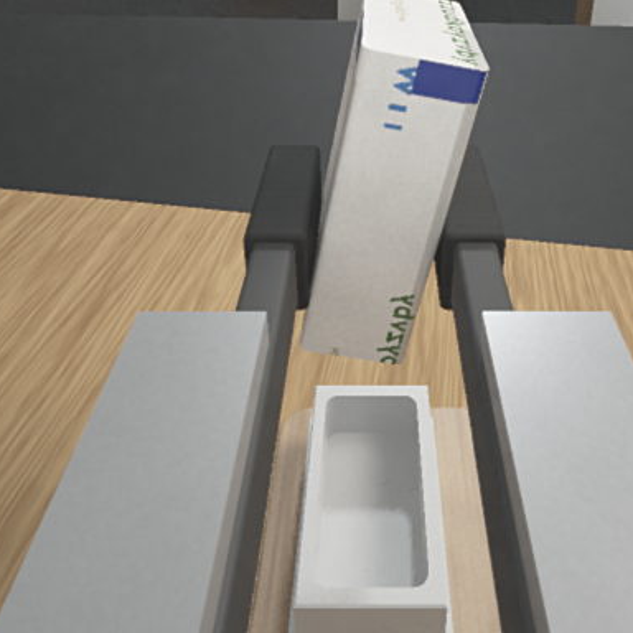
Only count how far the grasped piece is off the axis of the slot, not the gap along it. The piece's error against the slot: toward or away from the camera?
Away

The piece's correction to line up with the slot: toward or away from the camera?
Toward

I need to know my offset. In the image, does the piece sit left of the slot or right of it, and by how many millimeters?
Left of it, 3.1 mm

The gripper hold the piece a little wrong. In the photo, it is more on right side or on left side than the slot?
Left side

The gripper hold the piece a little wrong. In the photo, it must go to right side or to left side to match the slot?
Right side

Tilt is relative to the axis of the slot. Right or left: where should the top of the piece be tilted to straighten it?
left
